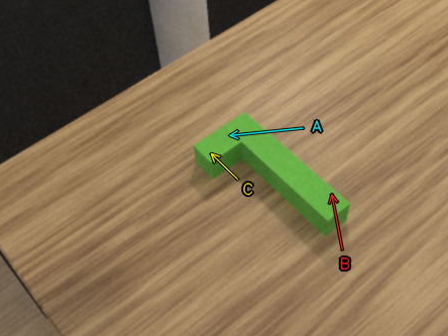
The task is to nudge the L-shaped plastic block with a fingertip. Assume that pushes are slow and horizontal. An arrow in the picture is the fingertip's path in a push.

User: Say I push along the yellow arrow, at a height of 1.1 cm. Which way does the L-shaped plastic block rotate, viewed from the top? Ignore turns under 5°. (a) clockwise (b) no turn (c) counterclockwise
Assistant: a
